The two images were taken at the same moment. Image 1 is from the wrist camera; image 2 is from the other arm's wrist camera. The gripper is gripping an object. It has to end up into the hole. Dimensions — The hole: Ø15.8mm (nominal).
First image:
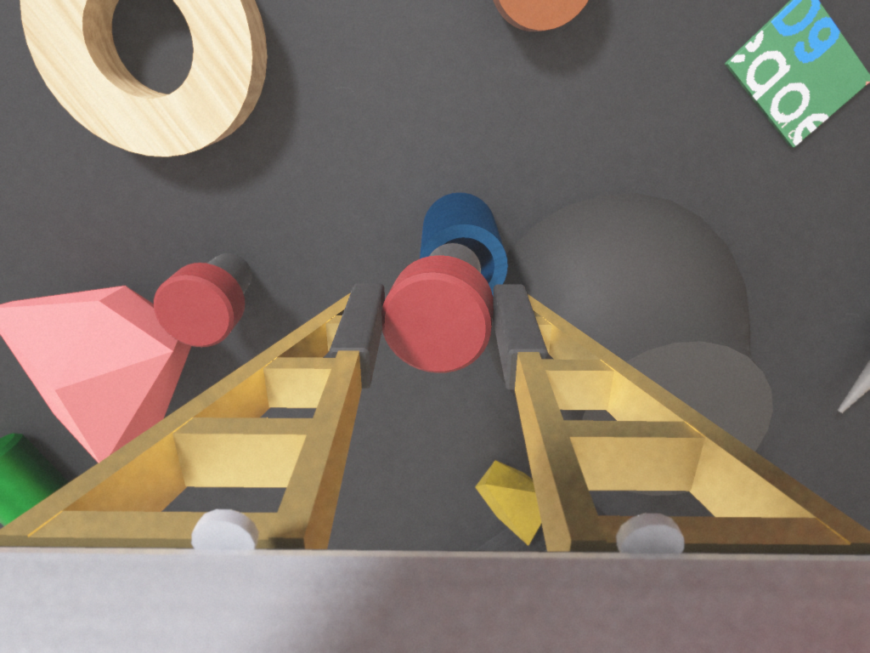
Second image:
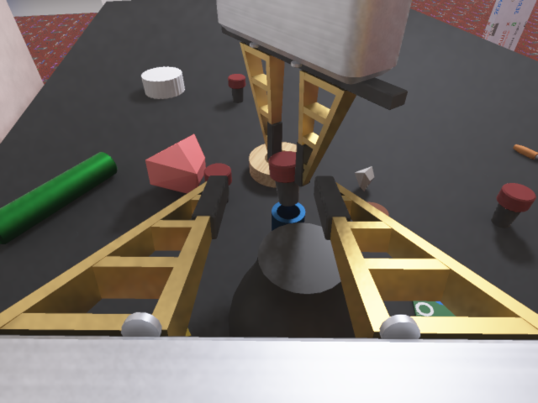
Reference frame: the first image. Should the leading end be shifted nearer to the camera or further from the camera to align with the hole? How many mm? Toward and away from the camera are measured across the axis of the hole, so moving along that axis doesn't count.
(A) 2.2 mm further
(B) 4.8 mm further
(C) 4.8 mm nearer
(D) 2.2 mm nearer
A
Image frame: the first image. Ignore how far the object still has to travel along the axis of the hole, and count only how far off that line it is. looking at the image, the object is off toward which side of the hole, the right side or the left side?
the left side
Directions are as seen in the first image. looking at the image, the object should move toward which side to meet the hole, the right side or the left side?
the right side
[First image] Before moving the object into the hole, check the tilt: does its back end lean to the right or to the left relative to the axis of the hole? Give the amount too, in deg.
8 deg left
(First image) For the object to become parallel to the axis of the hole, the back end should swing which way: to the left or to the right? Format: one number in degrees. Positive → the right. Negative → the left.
8
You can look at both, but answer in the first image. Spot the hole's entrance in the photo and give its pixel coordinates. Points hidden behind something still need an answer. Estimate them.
(463, 267)
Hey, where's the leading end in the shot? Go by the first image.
(453, 269)
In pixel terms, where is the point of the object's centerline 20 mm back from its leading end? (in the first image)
(442, 303)
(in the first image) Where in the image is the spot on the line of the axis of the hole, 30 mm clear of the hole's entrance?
(468, 318)
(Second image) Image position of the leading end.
(288, 200)
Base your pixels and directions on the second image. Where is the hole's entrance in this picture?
(288, 211)
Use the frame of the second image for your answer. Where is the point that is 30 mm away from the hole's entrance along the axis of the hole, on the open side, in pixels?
(290, 174)
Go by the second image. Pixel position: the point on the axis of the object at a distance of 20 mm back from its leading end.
(286, 174)
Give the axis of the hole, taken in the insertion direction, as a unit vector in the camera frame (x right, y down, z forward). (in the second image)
[0.01, 0.76, 0.65]
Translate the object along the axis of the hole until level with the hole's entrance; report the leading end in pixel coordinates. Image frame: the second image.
(288, 207)
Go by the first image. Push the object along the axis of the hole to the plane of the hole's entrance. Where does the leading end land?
(452, 260)
